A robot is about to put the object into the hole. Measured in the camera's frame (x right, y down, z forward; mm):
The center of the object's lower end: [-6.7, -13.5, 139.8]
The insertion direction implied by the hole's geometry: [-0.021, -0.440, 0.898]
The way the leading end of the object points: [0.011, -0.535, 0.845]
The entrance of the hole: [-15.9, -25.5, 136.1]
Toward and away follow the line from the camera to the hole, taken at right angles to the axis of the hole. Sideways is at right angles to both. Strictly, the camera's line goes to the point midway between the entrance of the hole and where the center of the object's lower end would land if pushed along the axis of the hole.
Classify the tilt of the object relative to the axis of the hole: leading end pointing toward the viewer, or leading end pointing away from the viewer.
toward

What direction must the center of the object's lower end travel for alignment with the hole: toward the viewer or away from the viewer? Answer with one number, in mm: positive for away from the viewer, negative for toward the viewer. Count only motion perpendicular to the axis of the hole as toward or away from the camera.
-10

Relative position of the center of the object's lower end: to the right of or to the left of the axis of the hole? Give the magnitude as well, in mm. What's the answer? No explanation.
11 mm right

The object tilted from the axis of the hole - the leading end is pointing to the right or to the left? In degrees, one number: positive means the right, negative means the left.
1
